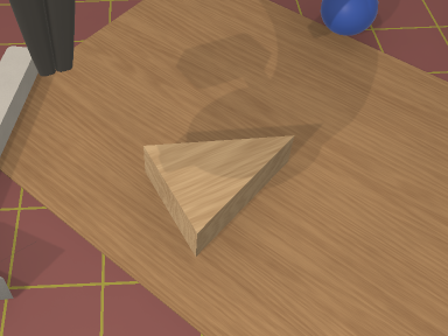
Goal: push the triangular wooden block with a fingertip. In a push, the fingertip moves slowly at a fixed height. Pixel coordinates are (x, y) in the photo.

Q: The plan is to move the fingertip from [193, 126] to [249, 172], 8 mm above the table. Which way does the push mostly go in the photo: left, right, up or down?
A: right

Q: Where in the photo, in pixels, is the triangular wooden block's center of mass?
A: [211, 182]

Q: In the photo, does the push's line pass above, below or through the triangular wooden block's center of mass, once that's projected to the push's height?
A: Above it

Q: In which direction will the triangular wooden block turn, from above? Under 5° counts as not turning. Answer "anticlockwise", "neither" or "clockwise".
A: clockwise
